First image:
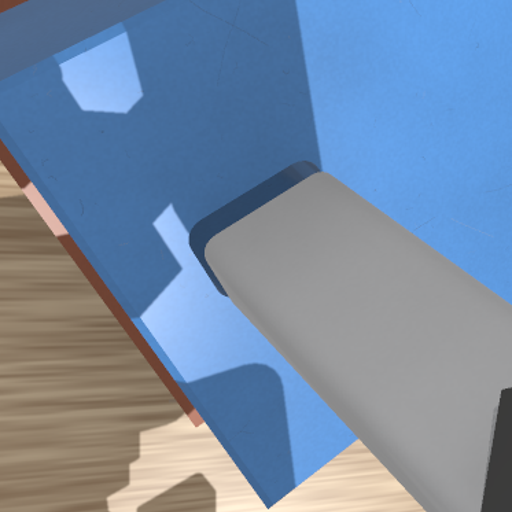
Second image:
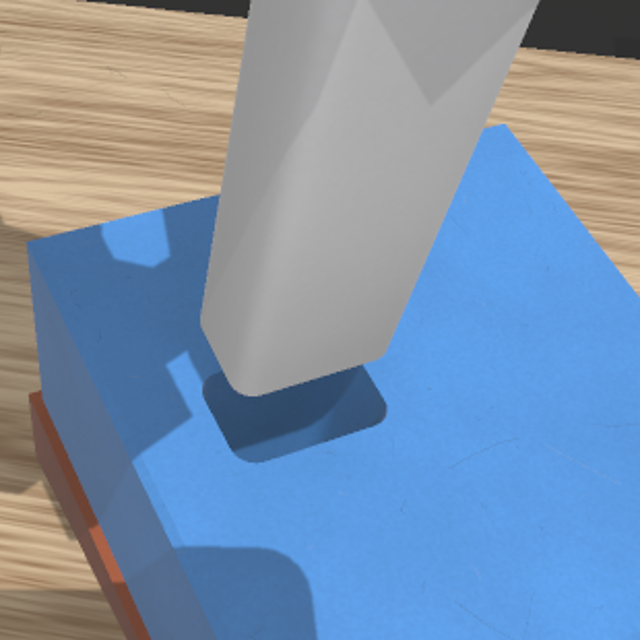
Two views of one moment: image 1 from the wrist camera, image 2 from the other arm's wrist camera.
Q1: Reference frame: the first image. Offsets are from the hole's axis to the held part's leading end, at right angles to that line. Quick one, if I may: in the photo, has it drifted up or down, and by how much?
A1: Up, 2.5 mm

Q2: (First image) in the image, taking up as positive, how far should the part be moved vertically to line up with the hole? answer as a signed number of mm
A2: -2.5 mm

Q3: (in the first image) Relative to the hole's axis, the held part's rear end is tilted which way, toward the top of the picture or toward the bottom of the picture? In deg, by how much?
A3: 3.4° down

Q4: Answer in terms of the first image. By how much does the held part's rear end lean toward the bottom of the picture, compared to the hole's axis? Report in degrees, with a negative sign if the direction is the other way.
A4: 3.4

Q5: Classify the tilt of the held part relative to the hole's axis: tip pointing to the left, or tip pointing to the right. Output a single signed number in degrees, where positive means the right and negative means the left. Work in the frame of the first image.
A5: -1.5

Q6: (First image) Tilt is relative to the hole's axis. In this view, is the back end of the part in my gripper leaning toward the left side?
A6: No
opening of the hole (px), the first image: (269, 228)
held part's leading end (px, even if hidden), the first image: (281, 237)
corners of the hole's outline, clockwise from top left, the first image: (180, 232), (310, 152), (348, 225), (227, 305)
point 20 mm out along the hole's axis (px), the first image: (318, 269)
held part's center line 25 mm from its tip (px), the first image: (354, 301)
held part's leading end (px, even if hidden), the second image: (293, 338)
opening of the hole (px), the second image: (295, 399)
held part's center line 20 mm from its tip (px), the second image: (324, 230)
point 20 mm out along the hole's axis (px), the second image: (319, 299)
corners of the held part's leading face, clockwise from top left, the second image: (202, 320), (340, 282), (382, 355), (242, 397)
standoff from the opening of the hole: 10.0 mm
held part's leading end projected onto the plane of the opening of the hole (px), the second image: (282, 385)
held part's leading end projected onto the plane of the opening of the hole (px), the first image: (258, 217)

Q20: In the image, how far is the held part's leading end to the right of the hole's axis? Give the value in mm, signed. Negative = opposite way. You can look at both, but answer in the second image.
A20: -2.2

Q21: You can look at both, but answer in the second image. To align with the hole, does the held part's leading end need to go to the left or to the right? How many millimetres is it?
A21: 2.2 mm right

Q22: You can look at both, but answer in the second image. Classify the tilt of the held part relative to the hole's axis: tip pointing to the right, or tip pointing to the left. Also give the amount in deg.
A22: 2.4° left
